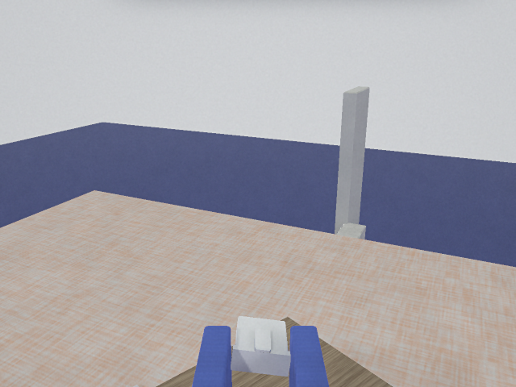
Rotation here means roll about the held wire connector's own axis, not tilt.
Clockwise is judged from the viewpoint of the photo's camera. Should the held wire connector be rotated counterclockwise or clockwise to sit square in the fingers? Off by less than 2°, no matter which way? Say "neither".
Counterclockwise
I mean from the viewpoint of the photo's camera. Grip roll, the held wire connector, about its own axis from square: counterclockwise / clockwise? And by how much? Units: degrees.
7.7° clockwise
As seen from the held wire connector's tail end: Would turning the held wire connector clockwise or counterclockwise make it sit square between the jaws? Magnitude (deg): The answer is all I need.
7.7° counterclockwise
